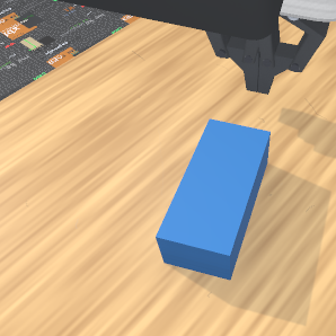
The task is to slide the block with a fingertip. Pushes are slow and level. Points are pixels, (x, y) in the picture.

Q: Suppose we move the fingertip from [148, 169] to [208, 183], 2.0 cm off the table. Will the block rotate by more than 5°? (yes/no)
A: no
